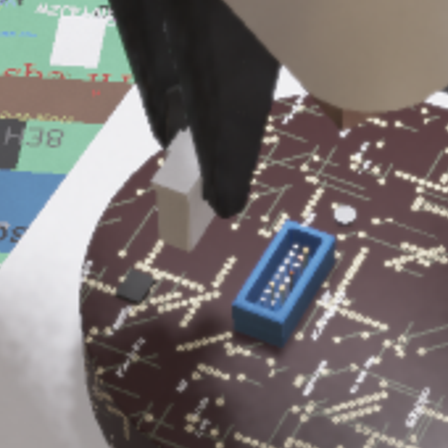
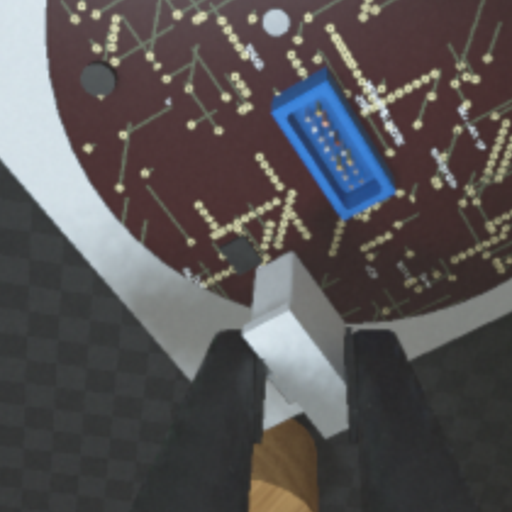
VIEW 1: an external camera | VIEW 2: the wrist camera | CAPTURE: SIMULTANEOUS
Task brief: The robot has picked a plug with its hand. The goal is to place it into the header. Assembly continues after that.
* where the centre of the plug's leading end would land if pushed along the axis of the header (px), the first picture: (202, 288)
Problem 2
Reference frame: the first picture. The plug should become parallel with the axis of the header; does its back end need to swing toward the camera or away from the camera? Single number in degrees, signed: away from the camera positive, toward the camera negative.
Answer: 0
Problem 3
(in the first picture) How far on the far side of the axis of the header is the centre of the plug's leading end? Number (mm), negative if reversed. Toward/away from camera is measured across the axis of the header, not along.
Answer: -4
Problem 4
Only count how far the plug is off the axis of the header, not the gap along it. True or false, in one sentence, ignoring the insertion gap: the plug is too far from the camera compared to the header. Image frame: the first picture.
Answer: False, it is not too far from the camera.
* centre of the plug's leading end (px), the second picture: (308, 307)
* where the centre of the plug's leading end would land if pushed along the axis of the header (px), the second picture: (307, 236)
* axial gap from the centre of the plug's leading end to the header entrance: 21 mm
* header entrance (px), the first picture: (284, 269)
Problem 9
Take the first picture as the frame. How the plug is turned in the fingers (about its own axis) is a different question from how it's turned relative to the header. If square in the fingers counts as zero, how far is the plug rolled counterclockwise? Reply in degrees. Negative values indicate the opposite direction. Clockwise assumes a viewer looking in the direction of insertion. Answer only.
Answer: 32
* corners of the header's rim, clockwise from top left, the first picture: (290, 226), (324, 238), (278, 313), (243, 299)
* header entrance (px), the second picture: (335, 155)
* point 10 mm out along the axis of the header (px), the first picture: (284, 233)
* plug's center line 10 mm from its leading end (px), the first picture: (197, 173)
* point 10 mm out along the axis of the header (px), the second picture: (337, 181)
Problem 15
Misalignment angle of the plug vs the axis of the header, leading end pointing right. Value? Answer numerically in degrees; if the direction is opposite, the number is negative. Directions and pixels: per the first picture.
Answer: 0
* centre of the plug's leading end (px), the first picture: (198, 210)
